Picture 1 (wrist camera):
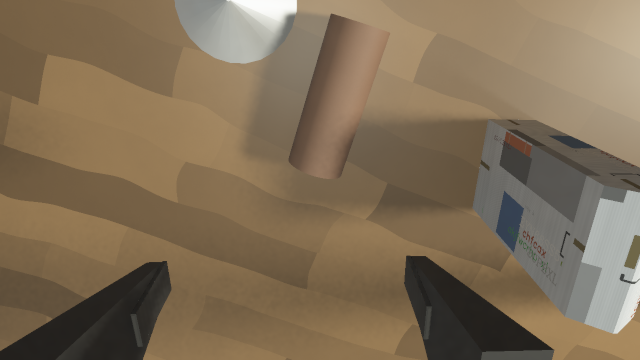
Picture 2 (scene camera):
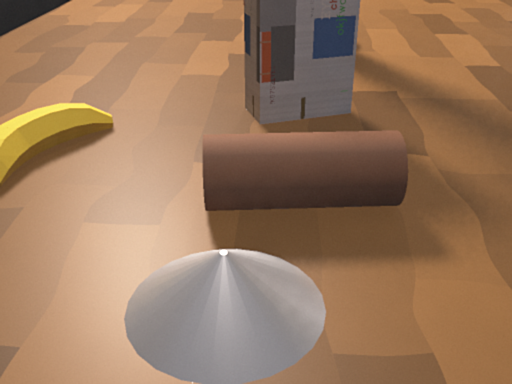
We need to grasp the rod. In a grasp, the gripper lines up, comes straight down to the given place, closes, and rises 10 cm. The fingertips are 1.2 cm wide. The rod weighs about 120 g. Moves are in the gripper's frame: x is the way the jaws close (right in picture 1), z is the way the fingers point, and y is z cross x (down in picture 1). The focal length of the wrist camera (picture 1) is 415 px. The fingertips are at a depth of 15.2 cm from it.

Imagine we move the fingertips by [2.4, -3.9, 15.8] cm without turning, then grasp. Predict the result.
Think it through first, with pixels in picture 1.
Open fingertips: [269, 92] and [395, 90]
Their height above the table: 1.8 cm
Way in: clear.
The fingers overlap it by 2.2 cm from their tips.
Width at the pads: 4.4 cm
Once gripped, the pads press on it about 15° from head-on.
Weight: about 120 g
Center of mass: [336, 99], 0.5 cm horizontally from the middle of where it's gripped
The pads can hold that.
Answer: It's held firmly, and lifts cleanly.
